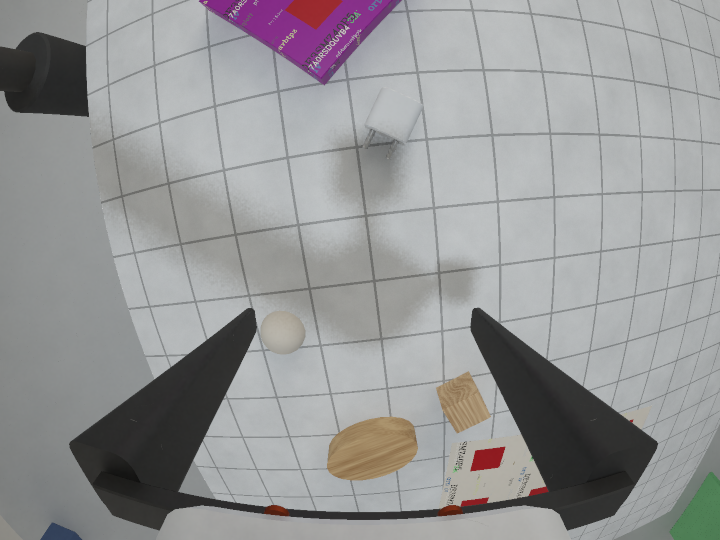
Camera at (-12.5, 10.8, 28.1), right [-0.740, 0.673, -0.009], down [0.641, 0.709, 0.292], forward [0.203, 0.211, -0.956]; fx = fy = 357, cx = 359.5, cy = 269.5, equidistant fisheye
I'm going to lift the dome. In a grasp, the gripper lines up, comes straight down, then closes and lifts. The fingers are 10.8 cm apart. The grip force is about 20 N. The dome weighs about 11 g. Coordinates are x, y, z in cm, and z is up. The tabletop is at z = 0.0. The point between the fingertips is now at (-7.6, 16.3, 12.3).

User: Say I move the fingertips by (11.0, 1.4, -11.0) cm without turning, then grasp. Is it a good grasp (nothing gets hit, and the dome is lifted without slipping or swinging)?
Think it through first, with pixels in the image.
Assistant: Open fingertips: (224, 350) and (342, 354)
Their height above the table: 1.3 cm
Way in: clear.
The fingers overlap it by 0.6 cm from their tips.
They meet a corner or a slope.
That's too steep for friction to hold.
Answer: No

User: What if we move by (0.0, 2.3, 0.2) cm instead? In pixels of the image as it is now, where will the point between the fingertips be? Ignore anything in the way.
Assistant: (394, 352)

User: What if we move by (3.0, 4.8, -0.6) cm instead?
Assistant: (380, 403)
